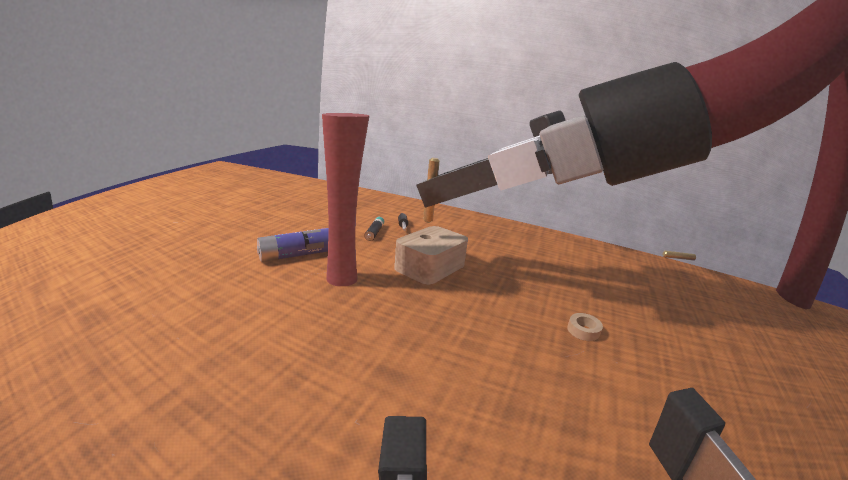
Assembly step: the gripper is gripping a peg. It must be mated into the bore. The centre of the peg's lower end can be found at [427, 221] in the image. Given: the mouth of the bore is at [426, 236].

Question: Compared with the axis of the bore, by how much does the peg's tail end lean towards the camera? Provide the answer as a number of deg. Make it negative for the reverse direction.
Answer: 1
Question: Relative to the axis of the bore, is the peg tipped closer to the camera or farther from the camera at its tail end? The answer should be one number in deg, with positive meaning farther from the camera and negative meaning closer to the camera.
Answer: -1
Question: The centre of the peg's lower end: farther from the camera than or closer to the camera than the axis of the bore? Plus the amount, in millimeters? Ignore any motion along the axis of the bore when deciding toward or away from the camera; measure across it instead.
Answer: Unclear from this view: probably between 2.0 mm closer and 8.0 mm farther. A closer look or another angle would help.
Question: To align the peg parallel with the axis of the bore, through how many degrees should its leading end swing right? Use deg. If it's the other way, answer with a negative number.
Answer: 0
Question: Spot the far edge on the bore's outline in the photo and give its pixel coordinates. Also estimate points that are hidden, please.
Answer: [426, 234]
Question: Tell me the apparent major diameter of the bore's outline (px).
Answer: 12
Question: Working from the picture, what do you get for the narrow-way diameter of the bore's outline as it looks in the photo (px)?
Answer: 4
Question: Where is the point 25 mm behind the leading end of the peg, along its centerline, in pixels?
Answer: [430, 192]
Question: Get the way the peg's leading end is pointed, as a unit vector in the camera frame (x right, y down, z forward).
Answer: [-0.10, 0.92, 0.39]
